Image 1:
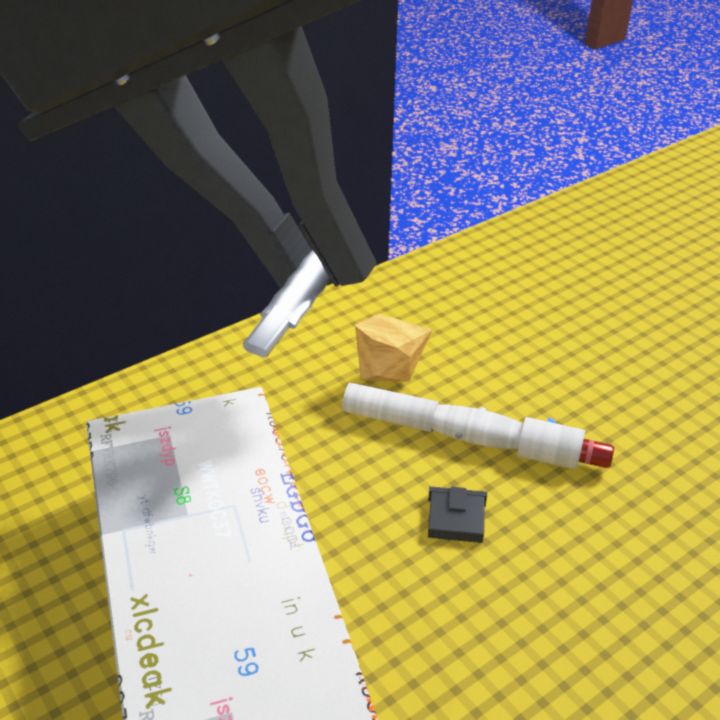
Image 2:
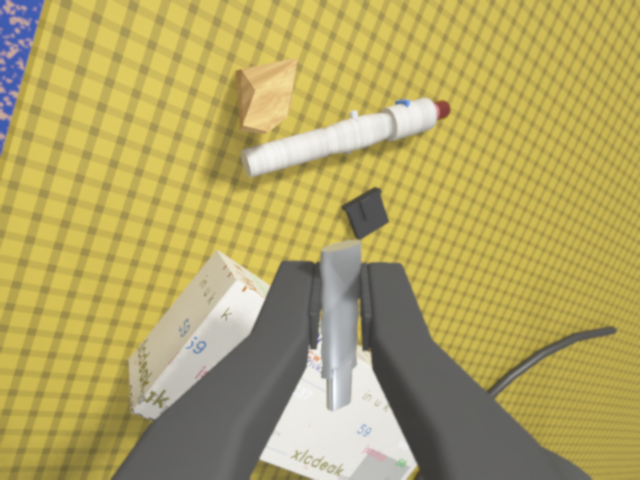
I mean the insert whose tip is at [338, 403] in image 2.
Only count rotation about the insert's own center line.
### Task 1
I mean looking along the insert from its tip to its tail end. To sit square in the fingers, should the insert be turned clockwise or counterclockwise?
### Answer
counterclockwise
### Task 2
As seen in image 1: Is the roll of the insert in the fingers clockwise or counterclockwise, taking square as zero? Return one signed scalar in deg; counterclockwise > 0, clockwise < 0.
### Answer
-31.7
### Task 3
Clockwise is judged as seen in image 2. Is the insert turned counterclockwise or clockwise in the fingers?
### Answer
counterclockwise
